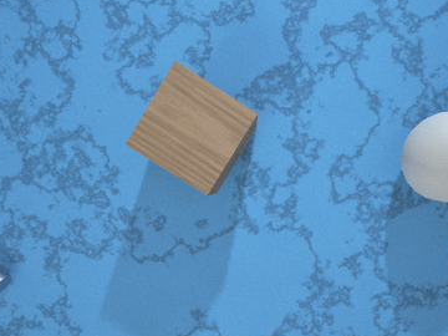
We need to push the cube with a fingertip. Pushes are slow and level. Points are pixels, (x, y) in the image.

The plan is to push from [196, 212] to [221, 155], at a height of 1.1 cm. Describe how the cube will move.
It slides, and turns counterclockwise by about 30° (seen from above).

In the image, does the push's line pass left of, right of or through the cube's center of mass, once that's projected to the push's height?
Right of it

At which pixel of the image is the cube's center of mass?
[198, 135]

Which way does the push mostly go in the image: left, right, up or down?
up
